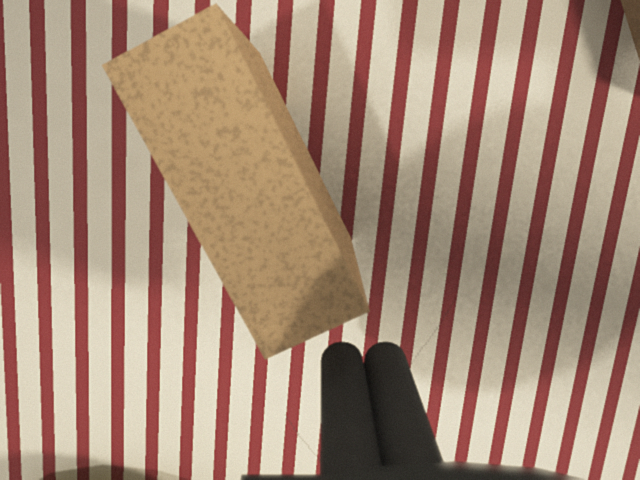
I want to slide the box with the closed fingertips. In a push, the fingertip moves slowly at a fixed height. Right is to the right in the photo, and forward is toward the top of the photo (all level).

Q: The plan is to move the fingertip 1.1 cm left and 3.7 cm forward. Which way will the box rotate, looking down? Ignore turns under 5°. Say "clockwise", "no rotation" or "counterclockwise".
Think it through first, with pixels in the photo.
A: The push goes from [362, 379] to [316, 232].
In the photo, it goes mostly up.
The center of mass is at [261, 176]. Projected to the push's height, it's at [258, 180].
The push's line passes right of the center of mass.
Pushing up, right of the center of mass, turns it counterclockwise.
Answer: counterclockwise

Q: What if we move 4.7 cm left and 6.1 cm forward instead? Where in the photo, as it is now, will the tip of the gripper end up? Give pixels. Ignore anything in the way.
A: [153, 125]

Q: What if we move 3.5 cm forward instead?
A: [365, 238]

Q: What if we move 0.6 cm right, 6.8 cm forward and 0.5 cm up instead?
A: [397, 91]

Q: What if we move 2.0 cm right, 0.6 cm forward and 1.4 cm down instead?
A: [432, 335]
